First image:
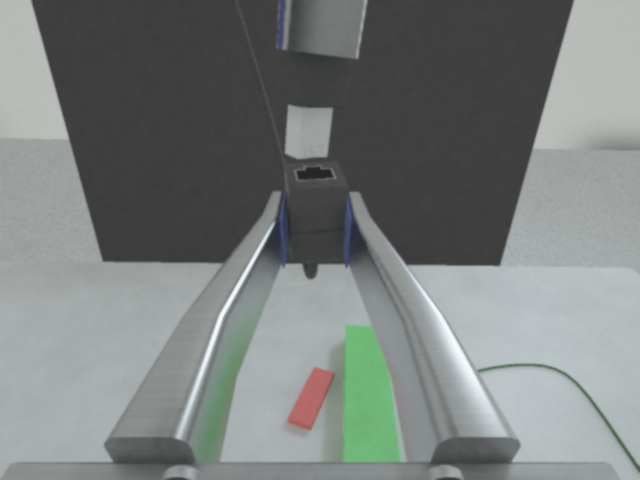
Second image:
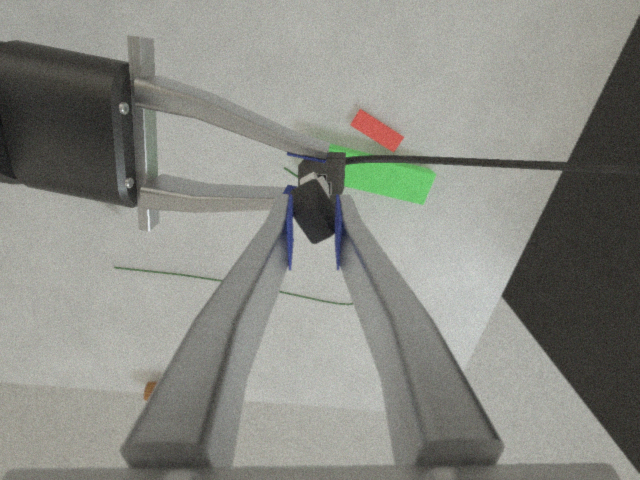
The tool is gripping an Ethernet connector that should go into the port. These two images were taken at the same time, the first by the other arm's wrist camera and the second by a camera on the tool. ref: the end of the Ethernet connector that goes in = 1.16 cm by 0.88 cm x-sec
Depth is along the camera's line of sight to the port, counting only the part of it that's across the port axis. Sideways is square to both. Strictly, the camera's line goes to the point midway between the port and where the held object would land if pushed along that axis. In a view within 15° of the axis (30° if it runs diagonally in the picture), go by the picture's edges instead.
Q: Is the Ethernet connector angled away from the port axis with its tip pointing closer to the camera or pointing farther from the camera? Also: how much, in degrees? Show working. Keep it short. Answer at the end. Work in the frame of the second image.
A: Tip at (314, 186)
30 mm back along its center line: (314, 222)
If it were straight, that would be at (298, 212)
The difference has a component of 1.7 px farther from the camera
At about 2.58 px/mm, that's 1.7 / 2.58 = 0.7 mm
Its rear end leans asin(0.7 / 30) = 1° that way, so its tip points closer to the camera
Answer: 1° closer
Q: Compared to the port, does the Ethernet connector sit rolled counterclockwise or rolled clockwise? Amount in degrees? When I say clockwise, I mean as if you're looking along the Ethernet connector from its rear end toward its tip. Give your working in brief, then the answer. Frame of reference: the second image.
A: Across its tip, its midline runs from (305, 190) to (323, 181)
Matched to the port, that would run from (303, 186) to (324, 186)
So it's rolled about 30° counterclockwise
Answer: 30° counterclockwise
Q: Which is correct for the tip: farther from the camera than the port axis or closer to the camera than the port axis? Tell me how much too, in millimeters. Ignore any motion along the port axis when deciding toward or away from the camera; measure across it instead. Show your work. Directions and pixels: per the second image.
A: The second image: tip at (314, 186), port at (317, 187)
The first image: tip at (306, 155), port at (314, 174)
Let g be the gap along the axis, d the offset away from the second image's camera, and s the offset to the right in the second image
s ≈ -1.7 mm
In the second image it looks 0.2 mm out along the axis: 0.35 g + 0.94 d + 0.01 s = 0.2
In the first image it looks 5.8 mm out along the axis: 0.89 g - 0.14 d + 0.44 s = 5.8
Solving: g = 7.0 mm, d = -2.4 mm
Answer: 2.4 mm closer
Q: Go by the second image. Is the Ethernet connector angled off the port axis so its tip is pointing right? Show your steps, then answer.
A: Tip at (314, 186)
30 mm back along its center line: (314, 222)
If it were straight, that would be at (298, 212)
The difference has a component of 18.2 px right
At about 2.86 px/mm, that's 18.2 / 2.86 = 6.4 mm
Its rear end leans asin(6.4 / 30) = 12° that way, so its tip points left
Answer: No
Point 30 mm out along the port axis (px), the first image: (316, 76)
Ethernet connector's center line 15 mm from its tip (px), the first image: (311, 104)
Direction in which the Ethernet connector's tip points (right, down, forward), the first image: [-0.11, 0.89, 0.44]
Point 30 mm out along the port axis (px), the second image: (304, 213)
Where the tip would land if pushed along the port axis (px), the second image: (317, 181)
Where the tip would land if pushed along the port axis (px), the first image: (306, 175)
